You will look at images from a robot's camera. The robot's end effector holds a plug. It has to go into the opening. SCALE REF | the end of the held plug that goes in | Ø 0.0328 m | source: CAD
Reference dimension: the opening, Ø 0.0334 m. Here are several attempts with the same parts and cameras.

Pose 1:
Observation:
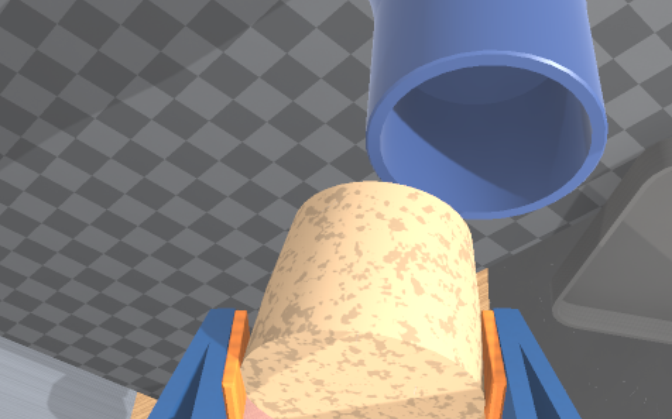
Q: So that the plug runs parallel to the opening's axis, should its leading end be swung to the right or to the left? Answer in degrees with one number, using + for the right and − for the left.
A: -4

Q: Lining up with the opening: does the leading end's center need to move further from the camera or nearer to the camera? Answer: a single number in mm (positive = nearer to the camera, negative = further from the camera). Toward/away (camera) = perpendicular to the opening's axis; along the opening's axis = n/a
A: 10.2
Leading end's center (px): x=381, y=241
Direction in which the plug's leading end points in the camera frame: [0.12, -0.78, 0.62]

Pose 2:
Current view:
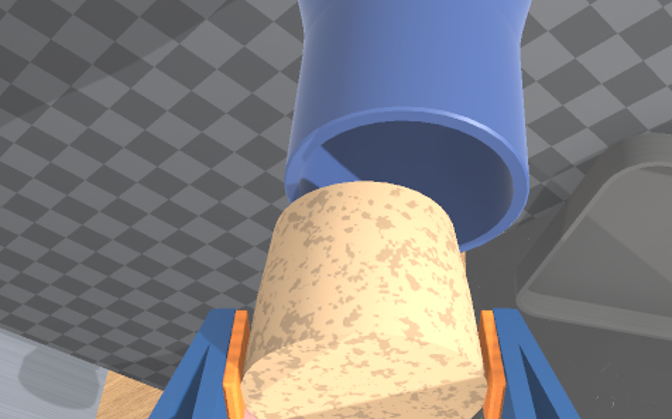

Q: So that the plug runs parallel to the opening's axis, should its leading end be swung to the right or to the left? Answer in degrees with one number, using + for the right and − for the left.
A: 3

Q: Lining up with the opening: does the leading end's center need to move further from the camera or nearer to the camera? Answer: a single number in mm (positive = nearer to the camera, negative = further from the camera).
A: 8.4
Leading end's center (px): x=364, y=240
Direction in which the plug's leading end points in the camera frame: [0.00, -0.78, 0.62]

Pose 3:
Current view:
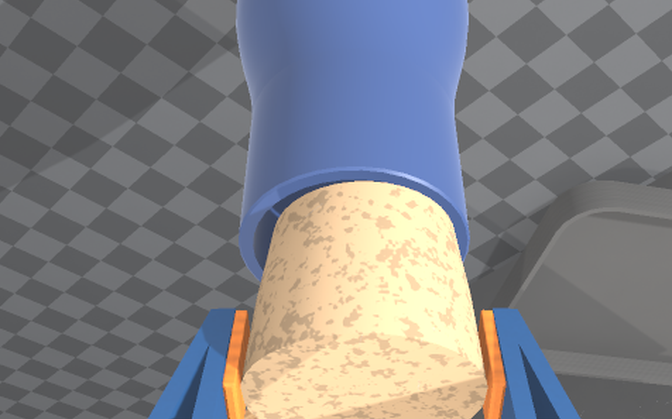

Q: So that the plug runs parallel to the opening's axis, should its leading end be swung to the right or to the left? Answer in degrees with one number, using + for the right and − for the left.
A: -1

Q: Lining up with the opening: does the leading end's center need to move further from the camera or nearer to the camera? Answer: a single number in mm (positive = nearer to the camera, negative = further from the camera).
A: -2.9
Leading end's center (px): x=364, y=240
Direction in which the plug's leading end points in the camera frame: [0.00, -0.78, 0.62]

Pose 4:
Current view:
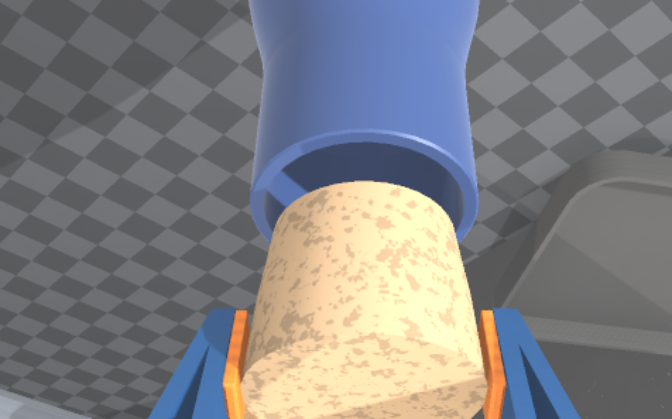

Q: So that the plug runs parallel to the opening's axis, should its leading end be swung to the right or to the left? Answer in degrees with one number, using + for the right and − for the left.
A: 0

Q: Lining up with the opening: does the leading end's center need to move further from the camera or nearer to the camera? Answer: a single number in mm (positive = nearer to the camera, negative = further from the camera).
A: 0.0
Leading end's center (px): x=364, y=240
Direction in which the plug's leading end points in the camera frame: [0.00, -0.78, 0.62]

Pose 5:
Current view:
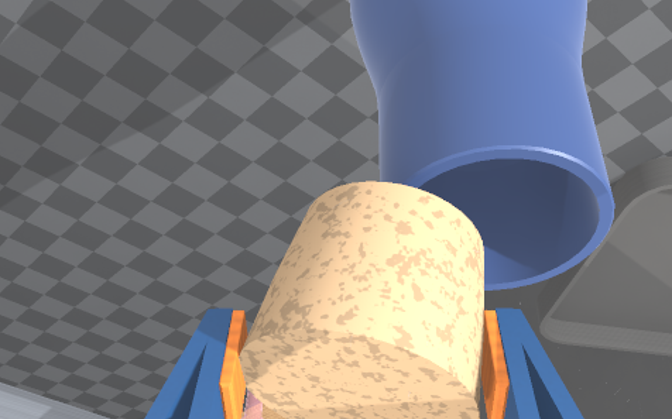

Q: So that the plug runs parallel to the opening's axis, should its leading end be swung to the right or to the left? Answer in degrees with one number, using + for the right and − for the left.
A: -12

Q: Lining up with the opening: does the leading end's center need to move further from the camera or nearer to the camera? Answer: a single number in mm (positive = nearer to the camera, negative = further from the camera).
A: -2.5
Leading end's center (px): x=392, y=242
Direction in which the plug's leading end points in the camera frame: [0.21, -0.78, 0.59]

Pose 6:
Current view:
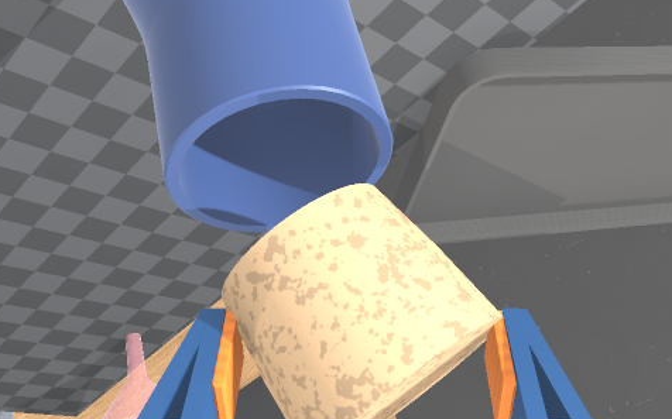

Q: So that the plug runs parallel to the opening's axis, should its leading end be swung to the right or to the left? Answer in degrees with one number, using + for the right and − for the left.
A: 22

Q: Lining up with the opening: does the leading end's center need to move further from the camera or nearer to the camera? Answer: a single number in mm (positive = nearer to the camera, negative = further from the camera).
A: 0.0
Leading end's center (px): x=302, y=246
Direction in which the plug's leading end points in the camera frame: [-0.59, -0.75, 0.28]
